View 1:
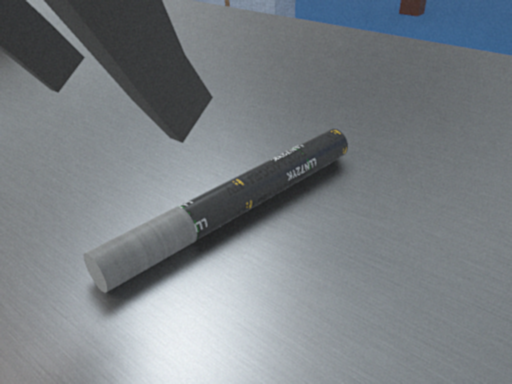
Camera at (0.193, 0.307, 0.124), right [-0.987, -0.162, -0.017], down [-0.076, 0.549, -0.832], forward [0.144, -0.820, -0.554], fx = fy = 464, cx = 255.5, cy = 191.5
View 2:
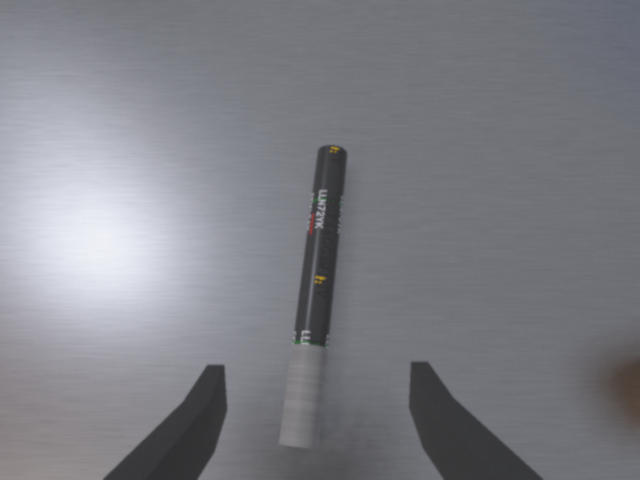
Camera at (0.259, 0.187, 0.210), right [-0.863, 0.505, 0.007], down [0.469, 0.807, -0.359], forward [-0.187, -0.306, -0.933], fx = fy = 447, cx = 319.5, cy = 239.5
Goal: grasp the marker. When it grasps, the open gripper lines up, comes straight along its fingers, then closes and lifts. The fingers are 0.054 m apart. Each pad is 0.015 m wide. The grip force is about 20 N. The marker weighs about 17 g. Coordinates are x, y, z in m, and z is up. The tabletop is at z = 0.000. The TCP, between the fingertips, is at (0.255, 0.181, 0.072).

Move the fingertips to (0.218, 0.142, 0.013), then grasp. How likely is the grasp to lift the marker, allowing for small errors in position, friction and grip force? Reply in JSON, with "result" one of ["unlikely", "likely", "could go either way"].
{"result": "could go either way"}
